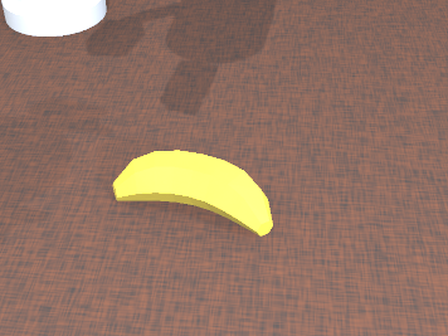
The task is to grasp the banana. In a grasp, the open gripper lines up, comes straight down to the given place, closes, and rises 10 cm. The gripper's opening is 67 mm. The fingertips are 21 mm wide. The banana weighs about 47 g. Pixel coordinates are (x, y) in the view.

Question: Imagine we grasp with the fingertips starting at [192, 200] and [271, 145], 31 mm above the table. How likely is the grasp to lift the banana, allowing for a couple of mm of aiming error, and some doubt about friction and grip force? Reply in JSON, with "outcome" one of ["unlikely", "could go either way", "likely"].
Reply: {"outcome": "unlikely"}
